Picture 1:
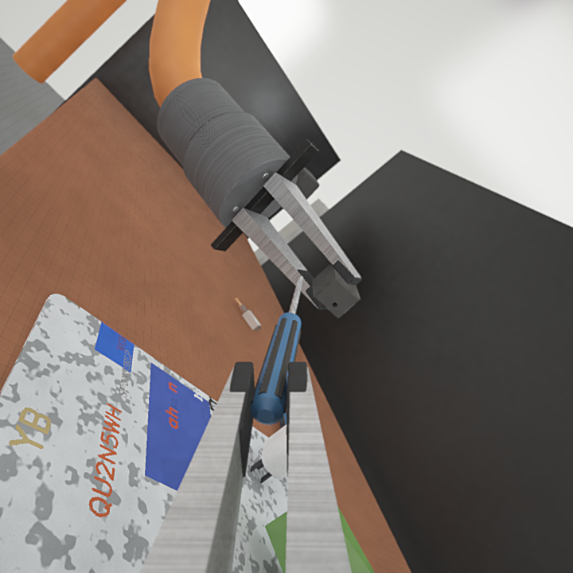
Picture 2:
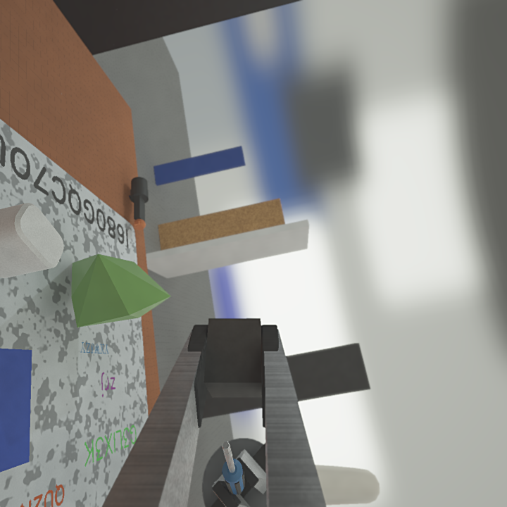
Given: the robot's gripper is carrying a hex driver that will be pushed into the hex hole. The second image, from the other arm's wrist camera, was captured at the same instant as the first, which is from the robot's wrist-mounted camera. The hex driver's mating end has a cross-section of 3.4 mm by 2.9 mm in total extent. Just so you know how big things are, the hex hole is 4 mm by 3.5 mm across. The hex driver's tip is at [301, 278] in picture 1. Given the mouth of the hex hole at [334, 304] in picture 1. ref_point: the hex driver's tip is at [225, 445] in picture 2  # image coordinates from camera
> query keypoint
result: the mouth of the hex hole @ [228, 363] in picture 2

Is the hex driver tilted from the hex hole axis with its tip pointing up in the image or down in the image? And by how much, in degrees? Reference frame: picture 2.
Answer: 6° up

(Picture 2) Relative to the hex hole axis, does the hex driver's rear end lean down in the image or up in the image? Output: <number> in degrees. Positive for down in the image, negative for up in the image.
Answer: +6

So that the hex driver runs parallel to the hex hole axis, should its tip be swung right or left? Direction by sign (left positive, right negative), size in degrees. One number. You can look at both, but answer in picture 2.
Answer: +1

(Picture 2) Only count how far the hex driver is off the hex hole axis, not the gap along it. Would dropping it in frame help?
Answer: No

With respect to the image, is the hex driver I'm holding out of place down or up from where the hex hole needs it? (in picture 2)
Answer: down
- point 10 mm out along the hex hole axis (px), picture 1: [336, 311]
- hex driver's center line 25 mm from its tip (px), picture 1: [297, 292]
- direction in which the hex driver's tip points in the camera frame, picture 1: [0.12, -0.35, 0.93]
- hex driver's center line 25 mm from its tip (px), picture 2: [228, 456]
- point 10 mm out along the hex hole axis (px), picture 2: [229, 369]
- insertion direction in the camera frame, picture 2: [-0.02, -0.54, -0.84]
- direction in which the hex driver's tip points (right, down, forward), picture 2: [0.01, -0.63, -0.78]
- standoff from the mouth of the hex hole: 5.6 mm
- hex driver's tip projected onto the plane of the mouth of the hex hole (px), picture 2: [224, 444]
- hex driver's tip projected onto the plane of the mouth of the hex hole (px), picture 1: [301, 275]
